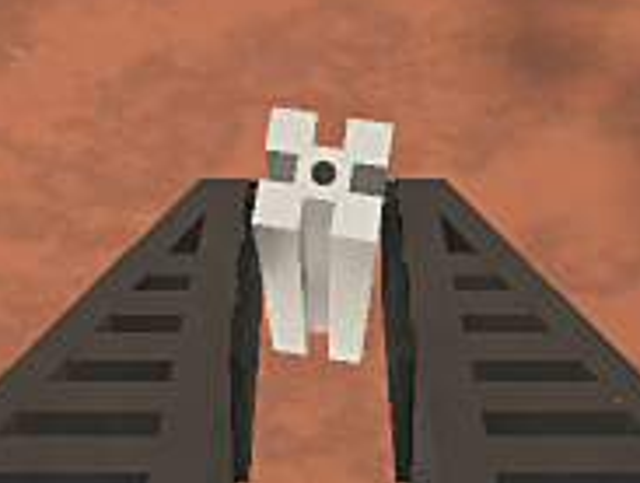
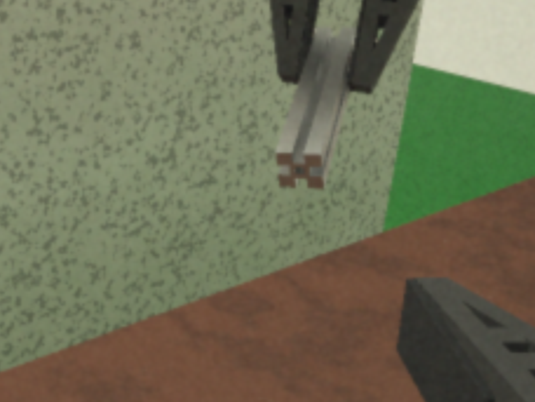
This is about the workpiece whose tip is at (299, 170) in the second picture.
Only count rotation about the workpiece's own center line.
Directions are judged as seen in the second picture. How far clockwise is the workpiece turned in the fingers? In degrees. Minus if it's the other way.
-9

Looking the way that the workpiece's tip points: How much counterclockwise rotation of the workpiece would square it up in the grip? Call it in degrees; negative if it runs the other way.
9

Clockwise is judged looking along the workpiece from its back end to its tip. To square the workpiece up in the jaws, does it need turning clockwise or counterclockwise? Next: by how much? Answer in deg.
Counterclockwise, 9 degrees

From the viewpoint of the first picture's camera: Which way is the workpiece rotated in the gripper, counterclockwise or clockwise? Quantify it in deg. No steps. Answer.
Clockwise, 9 degrees
